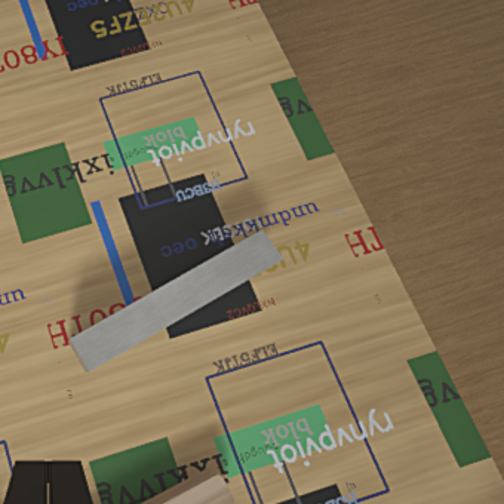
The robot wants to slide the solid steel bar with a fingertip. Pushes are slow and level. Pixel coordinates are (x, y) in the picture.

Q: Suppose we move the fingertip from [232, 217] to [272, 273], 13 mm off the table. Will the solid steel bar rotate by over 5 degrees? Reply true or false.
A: true
